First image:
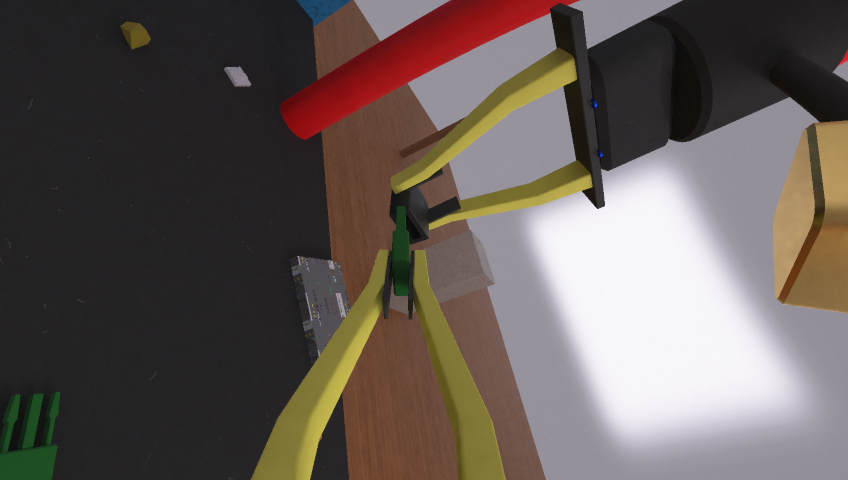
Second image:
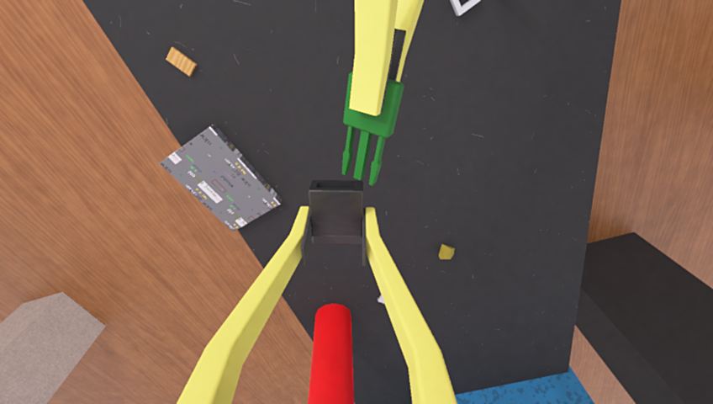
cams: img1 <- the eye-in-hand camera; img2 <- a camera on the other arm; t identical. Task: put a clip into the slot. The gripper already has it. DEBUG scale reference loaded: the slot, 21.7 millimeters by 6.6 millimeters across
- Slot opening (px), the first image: (409,227)
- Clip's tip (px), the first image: (401,219)
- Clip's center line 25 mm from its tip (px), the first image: (401,245)
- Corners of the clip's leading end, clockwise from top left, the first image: (396,206), (405,206), (406,232), (397,232)
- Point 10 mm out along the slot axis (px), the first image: (409,239)
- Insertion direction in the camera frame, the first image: [0.00, -0.72, 0.69]
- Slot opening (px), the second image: (336,185)
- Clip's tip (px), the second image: (358,177)
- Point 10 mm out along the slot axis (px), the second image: (336,168)
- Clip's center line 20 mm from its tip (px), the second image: (365,143)
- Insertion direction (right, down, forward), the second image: [-0.01, 0.88, 0.48]
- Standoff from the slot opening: 5 mm
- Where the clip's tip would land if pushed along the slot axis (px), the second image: (358,186)
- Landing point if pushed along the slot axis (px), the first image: (401,214)
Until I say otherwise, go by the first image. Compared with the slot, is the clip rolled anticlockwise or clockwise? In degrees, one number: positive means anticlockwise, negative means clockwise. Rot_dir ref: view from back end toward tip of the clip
-25
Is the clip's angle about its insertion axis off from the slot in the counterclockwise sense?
No.
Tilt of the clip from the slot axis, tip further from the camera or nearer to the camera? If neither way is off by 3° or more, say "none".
Further
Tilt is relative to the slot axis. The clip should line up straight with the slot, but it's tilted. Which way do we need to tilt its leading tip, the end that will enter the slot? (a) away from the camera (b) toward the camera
b
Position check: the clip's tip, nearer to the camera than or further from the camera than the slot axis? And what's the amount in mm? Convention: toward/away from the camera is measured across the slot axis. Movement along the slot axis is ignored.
11 mm nearer
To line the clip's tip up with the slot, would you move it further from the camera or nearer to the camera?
Further
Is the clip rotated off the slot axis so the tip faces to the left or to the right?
Left
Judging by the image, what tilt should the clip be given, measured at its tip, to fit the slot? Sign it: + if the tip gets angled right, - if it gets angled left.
2°
